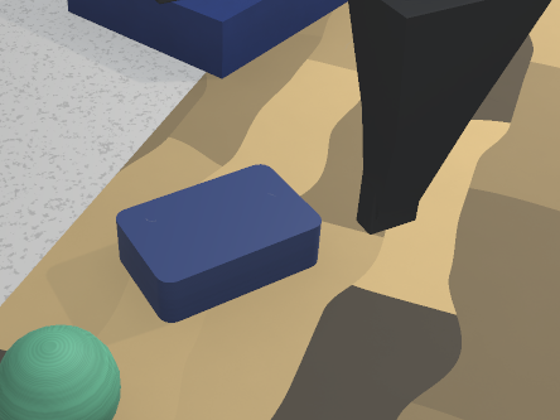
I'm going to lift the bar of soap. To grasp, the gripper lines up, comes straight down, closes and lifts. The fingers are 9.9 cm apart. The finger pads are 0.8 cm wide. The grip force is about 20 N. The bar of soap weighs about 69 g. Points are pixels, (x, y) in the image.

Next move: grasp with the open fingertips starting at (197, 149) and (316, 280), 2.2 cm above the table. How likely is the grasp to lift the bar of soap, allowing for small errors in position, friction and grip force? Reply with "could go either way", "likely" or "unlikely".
could go either way
